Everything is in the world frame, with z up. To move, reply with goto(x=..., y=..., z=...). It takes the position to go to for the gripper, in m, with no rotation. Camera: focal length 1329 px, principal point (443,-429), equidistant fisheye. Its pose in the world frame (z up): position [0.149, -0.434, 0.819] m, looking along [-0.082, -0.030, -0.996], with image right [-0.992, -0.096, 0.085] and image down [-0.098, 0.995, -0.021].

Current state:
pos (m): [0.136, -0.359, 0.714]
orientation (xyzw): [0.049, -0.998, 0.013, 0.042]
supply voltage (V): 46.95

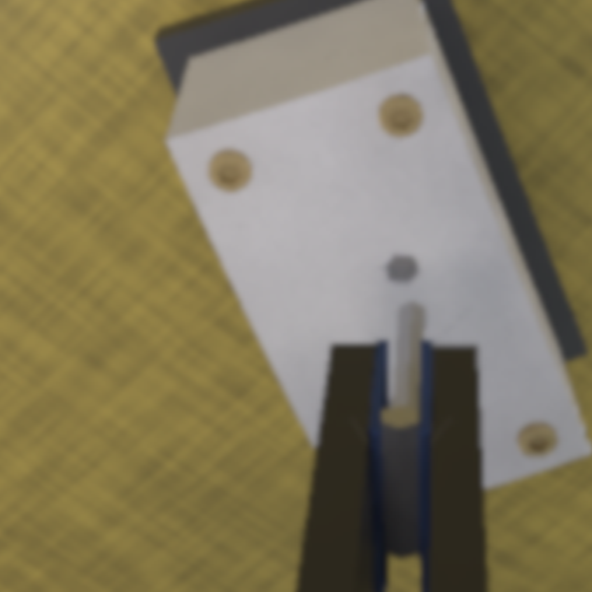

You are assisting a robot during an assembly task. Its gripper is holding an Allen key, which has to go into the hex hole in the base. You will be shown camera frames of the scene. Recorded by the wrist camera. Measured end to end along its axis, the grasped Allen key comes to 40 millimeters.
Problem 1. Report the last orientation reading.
[0.049, -0.998, 0.013, 0.042]

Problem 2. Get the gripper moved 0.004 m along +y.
goto(x=0.136, y=-0.355, z=0.714)
